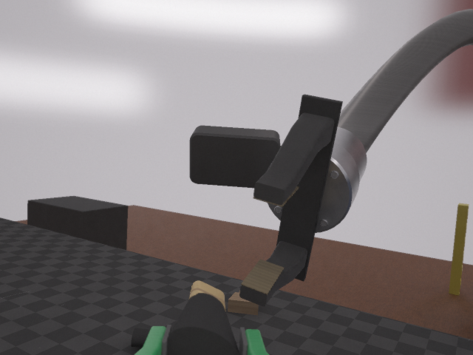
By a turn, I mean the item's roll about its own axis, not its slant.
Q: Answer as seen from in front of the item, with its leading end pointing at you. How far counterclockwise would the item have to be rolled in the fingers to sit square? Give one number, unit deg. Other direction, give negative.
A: -24
